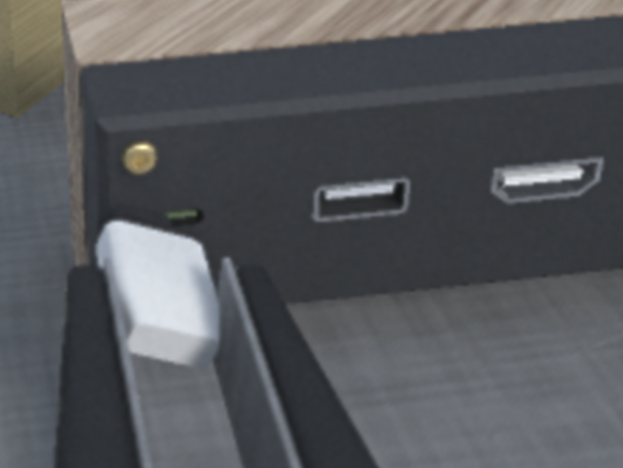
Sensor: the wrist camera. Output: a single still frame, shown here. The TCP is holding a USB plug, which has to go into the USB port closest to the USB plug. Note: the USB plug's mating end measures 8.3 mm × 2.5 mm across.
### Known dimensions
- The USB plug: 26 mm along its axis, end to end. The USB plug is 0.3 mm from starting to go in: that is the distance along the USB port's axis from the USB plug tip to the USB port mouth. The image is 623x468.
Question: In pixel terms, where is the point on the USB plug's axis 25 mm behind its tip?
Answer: (171, 339)

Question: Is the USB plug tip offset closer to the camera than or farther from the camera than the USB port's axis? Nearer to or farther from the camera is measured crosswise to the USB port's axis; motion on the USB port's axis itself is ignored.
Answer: closer

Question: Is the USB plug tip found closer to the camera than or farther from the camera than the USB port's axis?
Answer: closer

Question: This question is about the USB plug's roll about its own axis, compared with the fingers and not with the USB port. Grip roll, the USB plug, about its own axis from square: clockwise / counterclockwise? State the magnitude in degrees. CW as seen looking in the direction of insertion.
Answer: clockwise, 16.1°

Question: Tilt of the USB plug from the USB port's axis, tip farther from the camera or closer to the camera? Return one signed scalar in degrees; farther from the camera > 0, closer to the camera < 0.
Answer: +1.3

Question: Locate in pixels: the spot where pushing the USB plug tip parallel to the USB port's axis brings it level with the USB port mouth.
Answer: (140, 213)

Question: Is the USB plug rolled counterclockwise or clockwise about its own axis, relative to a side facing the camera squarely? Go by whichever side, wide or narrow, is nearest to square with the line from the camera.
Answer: clockwise

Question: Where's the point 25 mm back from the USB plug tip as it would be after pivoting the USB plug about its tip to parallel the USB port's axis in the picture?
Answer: (178, 341)

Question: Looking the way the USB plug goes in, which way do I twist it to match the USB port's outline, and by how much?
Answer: Counterclockwise, 22.1°

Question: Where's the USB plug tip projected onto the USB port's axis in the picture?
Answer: (174, 220)

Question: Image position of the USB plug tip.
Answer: (140, 214)

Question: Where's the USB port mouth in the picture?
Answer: (173, 219)

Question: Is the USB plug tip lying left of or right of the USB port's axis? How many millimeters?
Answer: left, 4.2 mm
